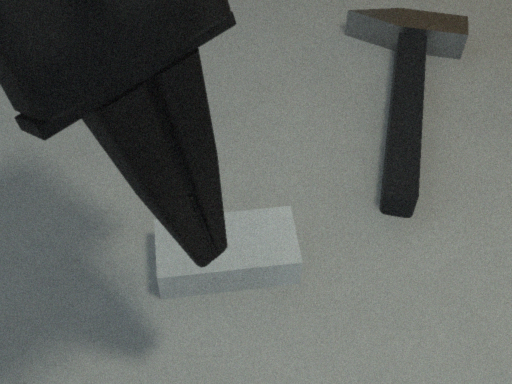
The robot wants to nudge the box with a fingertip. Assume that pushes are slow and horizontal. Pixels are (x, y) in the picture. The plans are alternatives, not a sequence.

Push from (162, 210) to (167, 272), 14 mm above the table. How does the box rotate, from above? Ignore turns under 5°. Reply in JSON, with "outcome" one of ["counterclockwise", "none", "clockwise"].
{"outcome": "counterclockwise"}

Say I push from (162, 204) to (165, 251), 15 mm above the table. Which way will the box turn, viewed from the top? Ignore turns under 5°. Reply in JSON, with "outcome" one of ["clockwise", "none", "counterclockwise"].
{"outcome": "counterclockwise"}

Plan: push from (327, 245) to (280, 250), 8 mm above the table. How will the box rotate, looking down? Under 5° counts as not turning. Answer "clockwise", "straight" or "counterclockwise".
straight
